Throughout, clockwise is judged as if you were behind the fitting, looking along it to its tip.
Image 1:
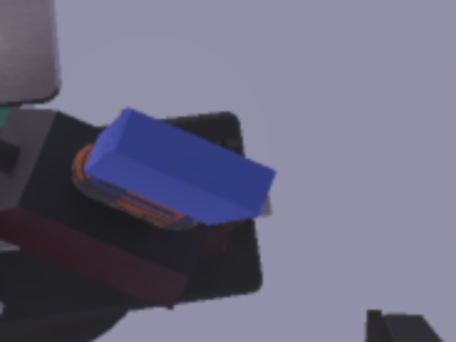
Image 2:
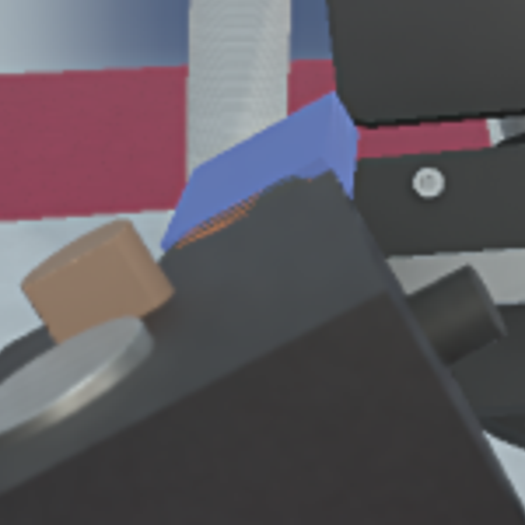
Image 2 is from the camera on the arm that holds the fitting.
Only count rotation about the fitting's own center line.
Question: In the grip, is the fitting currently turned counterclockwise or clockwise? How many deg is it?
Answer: Counterclockwise, 30 degrees
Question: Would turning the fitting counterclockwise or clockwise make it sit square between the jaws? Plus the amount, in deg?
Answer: Clockwise, 30 degrees
